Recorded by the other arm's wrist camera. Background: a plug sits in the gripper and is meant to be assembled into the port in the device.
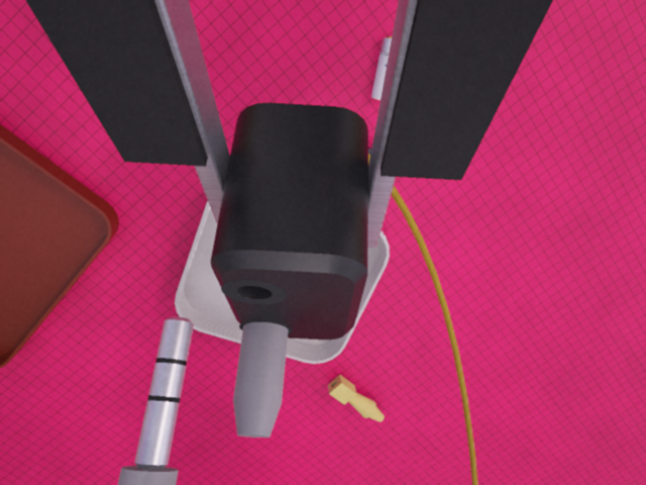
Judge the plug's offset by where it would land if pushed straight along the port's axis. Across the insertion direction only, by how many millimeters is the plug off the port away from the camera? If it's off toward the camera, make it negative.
+20 mm
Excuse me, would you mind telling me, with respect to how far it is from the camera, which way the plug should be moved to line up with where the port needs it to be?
Nearer the camera
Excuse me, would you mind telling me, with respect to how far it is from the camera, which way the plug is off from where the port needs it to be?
Too far from the camera
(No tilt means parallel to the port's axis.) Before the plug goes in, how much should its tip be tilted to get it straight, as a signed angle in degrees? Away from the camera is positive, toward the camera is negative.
+6°
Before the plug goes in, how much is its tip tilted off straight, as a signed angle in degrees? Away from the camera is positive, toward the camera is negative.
-6°
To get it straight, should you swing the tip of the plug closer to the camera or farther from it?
farther
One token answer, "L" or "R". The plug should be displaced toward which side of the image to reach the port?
R
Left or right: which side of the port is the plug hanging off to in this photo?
left
